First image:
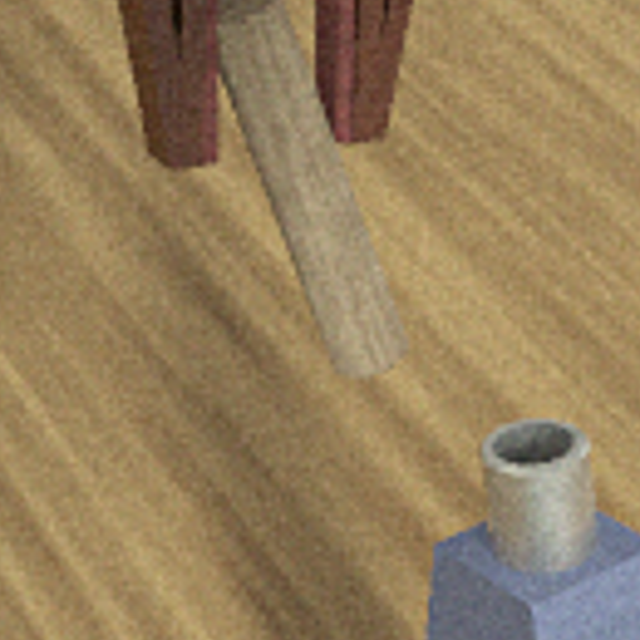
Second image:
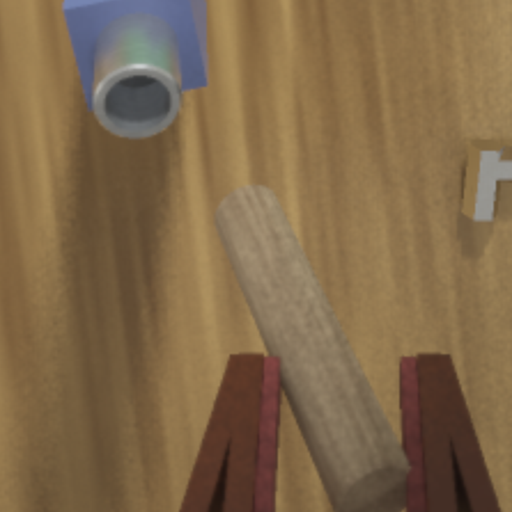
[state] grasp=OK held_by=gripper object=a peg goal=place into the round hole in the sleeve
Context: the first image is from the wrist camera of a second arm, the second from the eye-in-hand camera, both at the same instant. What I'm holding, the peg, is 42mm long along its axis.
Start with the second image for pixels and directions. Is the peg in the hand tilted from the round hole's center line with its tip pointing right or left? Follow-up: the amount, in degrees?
Left, 12°

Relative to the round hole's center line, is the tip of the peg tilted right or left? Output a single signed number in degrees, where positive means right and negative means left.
-12

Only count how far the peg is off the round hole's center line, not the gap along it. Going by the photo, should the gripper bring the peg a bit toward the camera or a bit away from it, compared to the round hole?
A bit toward the camera, 10 mm.

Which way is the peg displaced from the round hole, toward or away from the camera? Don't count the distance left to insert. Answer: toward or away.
away

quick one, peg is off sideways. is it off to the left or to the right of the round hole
to the right

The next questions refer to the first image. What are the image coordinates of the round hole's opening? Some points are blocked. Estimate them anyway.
[533, 443]

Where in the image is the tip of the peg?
[371, 356]

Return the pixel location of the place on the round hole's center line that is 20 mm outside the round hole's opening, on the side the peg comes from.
[514, 271]

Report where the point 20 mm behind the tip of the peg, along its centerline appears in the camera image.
[311, 197]

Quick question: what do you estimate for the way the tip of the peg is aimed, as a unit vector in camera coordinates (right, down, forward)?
[0.35, 0.81, 0.47]

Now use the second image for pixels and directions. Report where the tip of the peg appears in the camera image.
[245, 211]

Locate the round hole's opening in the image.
[137, 103]

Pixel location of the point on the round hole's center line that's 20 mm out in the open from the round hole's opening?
[139, 210]

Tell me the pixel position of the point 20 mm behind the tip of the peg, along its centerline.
[298, 327]

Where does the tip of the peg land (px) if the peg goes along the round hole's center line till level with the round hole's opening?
[238, 155]

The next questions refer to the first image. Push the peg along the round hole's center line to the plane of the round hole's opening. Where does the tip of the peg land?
[383, 445]
